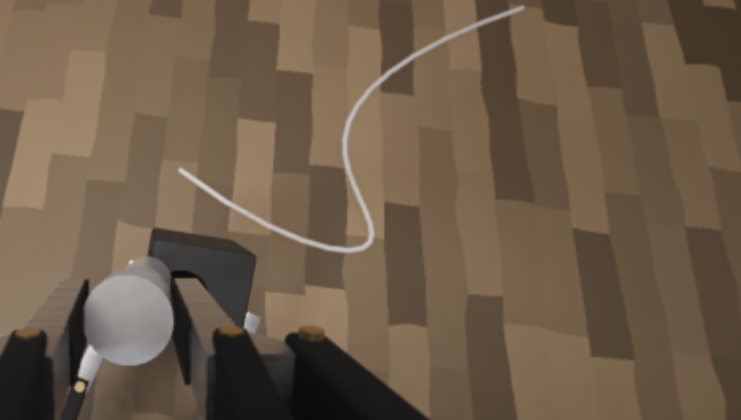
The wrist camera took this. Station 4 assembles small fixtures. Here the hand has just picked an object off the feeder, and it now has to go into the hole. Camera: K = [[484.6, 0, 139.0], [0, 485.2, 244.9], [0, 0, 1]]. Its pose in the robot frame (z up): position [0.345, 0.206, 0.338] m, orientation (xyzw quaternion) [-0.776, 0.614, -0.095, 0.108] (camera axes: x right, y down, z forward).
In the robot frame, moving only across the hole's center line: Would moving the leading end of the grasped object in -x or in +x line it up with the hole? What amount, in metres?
-x, 0.0037 m
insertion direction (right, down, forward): [0.02, -0.12, 0.99]
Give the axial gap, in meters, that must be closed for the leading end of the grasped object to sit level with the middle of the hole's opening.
Unclear when looking along the axis: roughly 0.0000 to 0.0160 m. A side view would help.
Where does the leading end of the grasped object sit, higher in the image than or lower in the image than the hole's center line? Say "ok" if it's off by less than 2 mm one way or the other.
higher
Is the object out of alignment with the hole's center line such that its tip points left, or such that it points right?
right
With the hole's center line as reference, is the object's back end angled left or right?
left
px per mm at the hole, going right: 2.3
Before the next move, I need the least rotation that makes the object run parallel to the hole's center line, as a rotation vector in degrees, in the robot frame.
[4, -2, 2]
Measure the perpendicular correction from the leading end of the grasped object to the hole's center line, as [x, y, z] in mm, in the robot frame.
[-3.7, -16.0, -2.7]
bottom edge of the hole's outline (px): (180, 324)
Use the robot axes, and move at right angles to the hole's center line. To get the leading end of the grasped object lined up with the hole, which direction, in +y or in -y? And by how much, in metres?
-y, 0.0160 m
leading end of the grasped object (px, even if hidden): (147, 280)
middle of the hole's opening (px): (181, 297)
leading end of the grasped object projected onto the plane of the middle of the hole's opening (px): (147, 279)
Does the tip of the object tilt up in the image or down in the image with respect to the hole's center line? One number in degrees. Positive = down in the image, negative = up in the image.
+3
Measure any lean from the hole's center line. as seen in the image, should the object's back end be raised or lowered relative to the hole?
it should be lowered.
